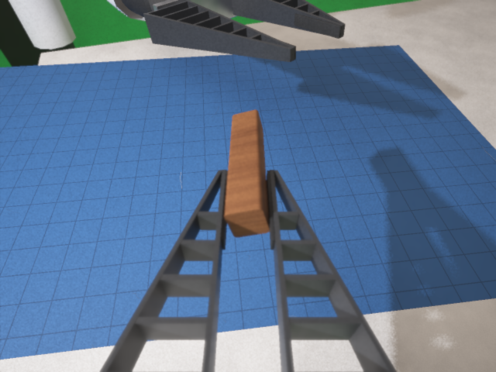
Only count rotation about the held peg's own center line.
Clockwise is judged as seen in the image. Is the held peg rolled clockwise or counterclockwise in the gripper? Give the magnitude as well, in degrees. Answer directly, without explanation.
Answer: counterclockwise, 15 degrees
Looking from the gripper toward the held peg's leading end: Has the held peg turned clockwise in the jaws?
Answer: no
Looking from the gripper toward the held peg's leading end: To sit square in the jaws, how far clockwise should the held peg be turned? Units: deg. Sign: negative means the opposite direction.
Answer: 15
